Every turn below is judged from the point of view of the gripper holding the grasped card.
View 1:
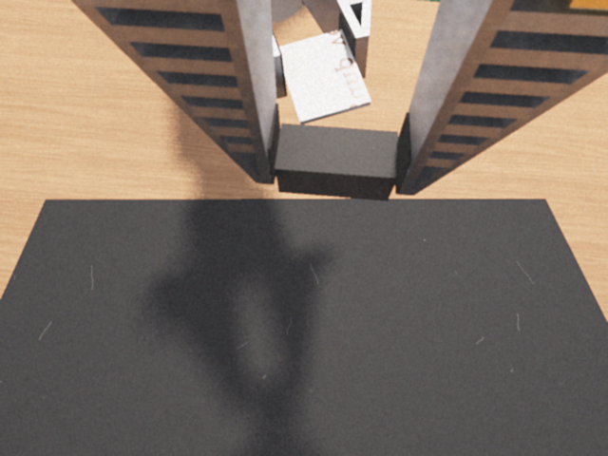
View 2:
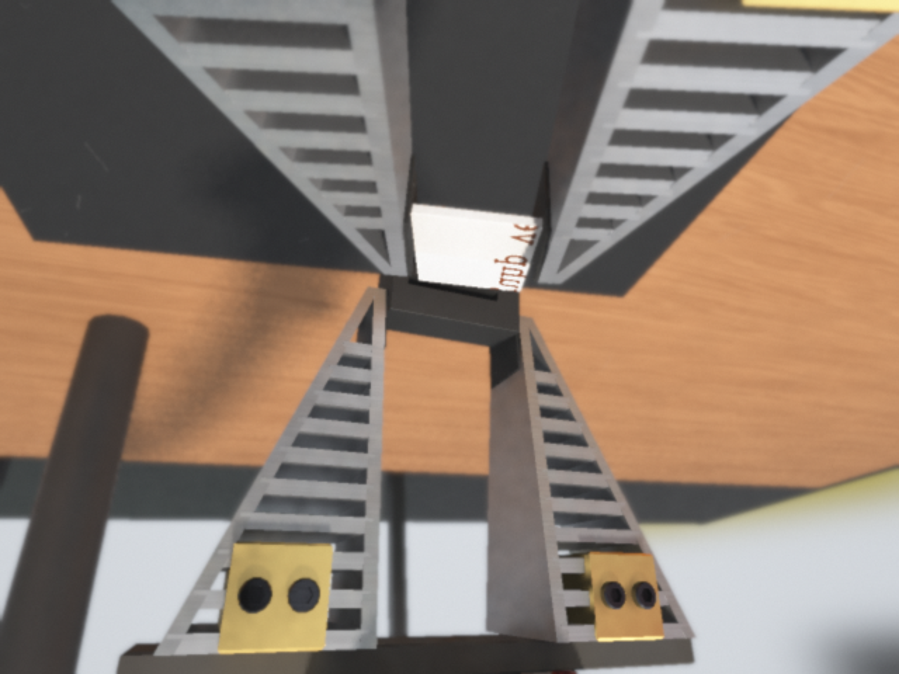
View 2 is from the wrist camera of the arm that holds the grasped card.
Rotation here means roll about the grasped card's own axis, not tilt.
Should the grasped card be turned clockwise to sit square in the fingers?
No

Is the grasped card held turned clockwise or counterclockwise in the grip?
Clockwise

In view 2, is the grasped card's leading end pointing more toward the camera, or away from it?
Away
